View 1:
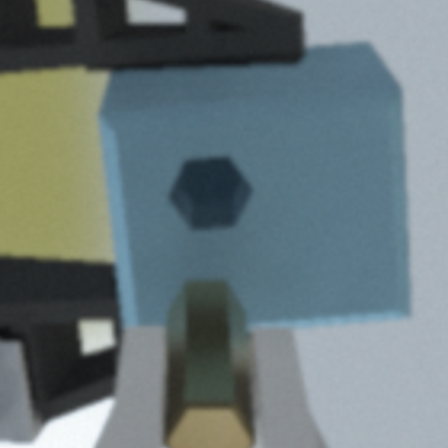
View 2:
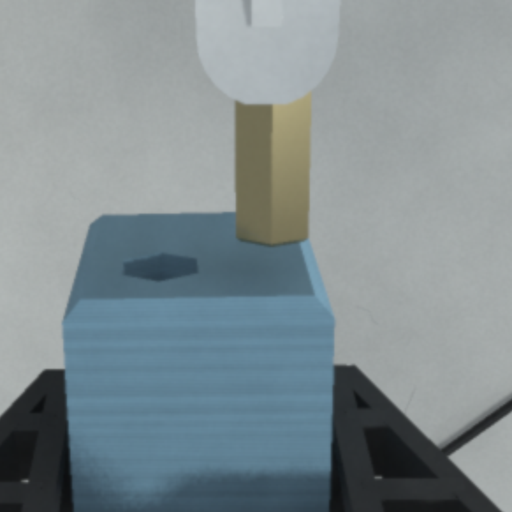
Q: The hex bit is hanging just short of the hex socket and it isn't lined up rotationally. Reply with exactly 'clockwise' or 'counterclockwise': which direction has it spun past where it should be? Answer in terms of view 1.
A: clockwise
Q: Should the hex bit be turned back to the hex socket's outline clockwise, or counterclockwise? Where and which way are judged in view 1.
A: counterclockwise
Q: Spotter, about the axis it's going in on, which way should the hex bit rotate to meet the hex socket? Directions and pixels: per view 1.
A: Counterclockwise
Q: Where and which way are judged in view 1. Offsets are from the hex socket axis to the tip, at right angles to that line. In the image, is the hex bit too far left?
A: Yes
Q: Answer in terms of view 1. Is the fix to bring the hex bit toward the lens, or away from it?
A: Toward the lens, 13.4 mm.
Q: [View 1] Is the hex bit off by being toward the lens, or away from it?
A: Away from the lens, 13.4 mm.
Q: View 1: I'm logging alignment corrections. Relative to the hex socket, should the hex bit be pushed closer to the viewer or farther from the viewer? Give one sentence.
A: It should be pushed closer to the viewer.
